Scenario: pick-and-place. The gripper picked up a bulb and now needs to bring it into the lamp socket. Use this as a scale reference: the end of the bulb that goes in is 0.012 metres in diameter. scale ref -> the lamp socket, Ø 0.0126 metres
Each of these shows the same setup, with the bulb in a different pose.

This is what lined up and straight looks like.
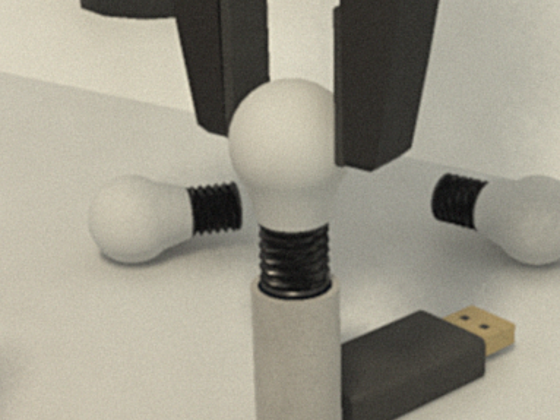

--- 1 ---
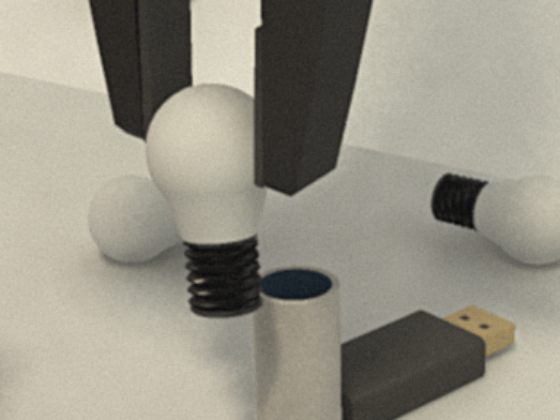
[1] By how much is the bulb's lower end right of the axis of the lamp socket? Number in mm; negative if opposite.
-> -11.2
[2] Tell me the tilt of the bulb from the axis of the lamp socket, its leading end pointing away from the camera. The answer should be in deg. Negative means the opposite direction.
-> -9.1
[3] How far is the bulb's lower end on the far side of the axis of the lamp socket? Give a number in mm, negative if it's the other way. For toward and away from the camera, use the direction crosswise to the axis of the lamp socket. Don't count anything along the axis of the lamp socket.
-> -15.2
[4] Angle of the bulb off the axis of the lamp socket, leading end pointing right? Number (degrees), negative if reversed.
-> 2.6
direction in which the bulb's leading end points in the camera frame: [0.07, 0.95, 0.31]

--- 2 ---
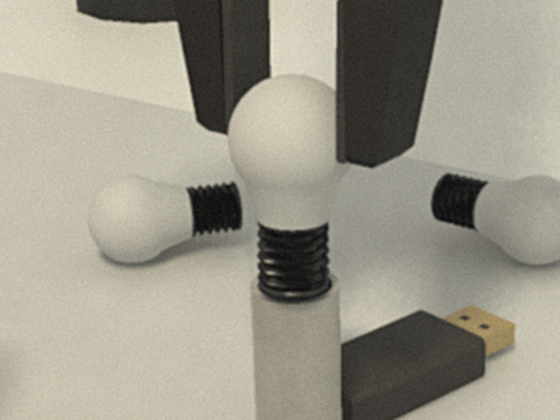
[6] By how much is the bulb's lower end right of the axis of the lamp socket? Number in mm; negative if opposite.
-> -0.2
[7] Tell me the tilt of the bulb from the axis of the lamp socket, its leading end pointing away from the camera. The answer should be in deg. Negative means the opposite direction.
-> -1.8
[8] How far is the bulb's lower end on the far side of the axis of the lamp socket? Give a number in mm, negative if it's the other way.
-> -4.0
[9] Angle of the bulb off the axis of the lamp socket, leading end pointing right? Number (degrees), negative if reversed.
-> -0.8
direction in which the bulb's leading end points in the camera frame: [0.01, 0.90, 0.43]

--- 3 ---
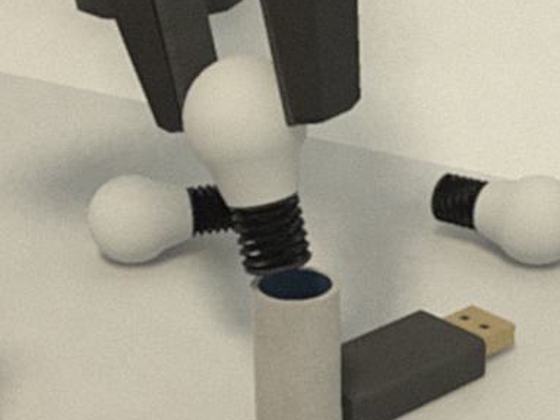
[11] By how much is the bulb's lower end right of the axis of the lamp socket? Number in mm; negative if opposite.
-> -2.7
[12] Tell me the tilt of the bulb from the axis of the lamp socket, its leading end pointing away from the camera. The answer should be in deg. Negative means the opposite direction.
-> -8.8
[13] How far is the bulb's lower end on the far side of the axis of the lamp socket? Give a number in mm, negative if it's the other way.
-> -0.2
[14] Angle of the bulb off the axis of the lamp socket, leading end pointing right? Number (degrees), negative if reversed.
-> 10.5
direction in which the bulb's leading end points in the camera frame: [0.21, 0.93, 0.31]
